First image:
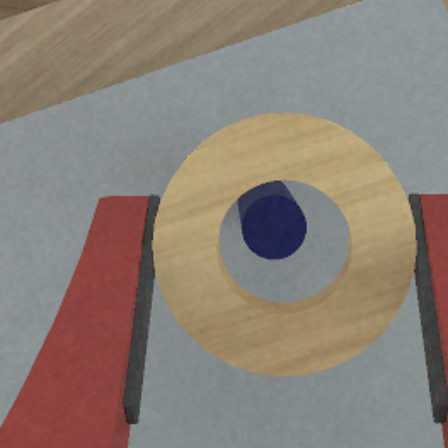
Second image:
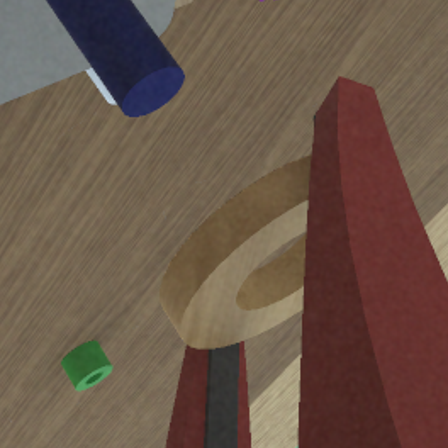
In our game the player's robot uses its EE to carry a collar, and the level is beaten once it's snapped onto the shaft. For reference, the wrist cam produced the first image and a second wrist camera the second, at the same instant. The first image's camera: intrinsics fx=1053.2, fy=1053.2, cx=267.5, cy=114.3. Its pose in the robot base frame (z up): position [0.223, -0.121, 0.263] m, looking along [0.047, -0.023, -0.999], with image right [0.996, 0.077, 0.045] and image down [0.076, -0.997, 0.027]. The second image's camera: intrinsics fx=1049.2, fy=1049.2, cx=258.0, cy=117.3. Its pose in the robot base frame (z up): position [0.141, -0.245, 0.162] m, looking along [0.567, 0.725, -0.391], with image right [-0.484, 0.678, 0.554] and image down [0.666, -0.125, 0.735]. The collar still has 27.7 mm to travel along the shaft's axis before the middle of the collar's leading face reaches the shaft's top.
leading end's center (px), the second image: (268, 235)
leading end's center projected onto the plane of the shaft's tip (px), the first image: (274, 214)
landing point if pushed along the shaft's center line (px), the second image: (164, 90)
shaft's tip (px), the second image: (153, 92)
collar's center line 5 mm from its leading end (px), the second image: (288, 263)
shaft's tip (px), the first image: (274, 227)

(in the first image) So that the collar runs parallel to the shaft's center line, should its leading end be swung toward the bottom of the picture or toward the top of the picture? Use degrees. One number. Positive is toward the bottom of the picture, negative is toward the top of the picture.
3.1

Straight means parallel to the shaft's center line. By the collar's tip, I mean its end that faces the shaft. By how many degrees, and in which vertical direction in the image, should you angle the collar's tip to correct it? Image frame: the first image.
3.1° down
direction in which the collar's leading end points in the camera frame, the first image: [0.01, -0.08, 1.00]
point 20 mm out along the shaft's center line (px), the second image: (227, 196)

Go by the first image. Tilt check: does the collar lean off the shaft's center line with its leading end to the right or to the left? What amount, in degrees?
3.3° right

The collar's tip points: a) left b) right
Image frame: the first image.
b
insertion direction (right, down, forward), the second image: [-0.55, -0.73, 0.39]

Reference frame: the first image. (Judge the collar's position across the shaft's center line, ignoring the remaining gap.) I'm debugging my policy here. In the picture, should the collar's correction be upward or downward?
Downward
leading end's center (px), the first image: (284, 238)
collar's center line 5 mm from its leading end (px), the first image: (284, 246)

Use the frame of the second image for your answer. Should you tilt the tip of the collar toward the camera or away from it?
toward

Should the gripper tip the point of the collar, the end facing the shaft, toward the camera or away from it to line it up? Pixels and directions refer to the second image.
Toward the camera

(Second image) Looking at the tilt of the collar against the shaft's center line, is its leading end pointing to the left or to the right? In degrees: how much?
0.0°
